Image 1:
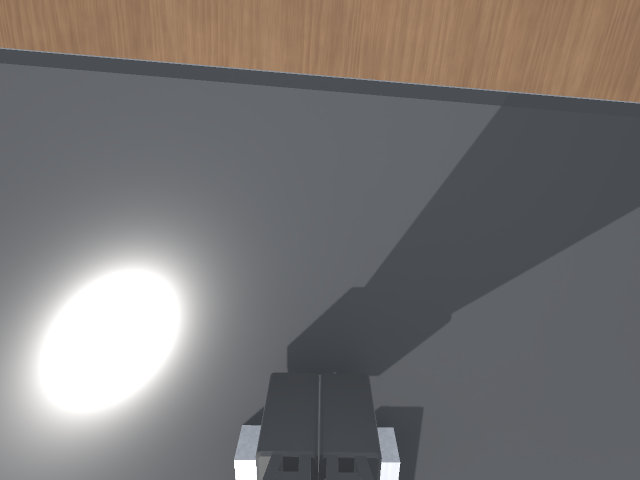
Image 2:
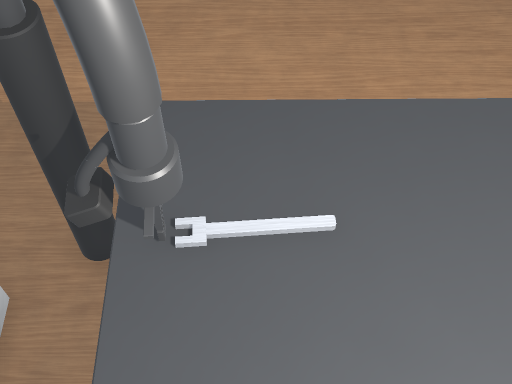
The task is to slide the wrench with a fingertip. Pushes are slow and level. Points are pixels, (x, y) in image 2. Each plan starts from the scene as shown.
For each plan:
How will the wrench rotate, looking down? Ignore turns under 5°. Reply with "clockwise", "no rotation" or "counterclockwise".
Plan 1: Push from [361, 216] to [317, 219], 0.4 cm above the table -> no rotation
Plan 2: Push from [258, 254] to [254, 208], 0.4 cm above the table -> counterclockwise
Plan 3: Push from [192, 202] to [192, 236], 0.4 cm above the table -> counterclockwise
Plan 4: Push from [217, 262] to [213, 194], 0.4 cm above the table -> clockwise
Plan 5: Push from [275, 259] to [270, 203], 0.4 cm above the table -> counterclockwise
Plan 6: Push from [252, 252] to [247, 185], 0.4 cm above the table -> counterclockwise
